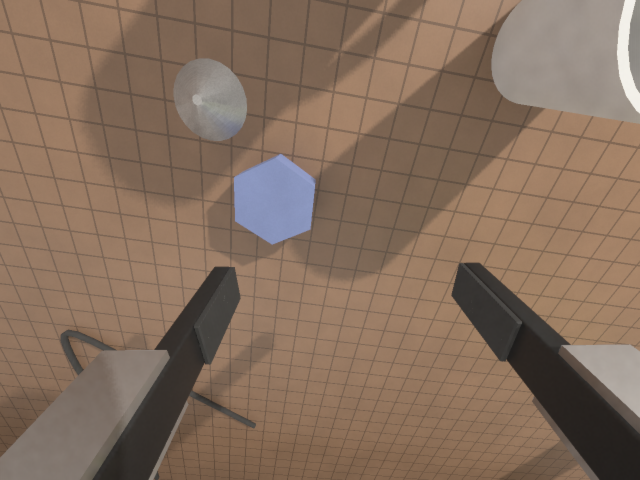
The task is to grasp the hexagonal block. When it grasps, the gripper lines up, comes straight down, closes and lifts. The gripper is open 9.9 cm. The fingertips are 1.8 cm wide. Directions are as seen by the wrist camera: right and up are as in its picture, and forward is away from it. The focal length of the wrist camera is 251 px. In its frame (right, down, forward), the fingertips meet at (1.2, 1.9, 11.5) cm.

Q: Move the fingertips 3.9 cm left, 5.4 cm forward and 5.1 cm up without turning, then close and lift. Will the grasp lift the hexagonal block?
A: Yes.

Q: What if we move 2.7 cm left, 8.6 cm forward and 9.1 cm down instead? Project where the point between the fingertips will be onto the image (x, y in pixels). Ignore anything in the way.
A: (301, 376)

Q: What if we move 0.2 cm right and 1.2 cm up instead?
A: (349, 254)

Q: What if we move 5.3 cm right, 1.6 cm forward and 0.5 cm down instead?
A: (443, 286)
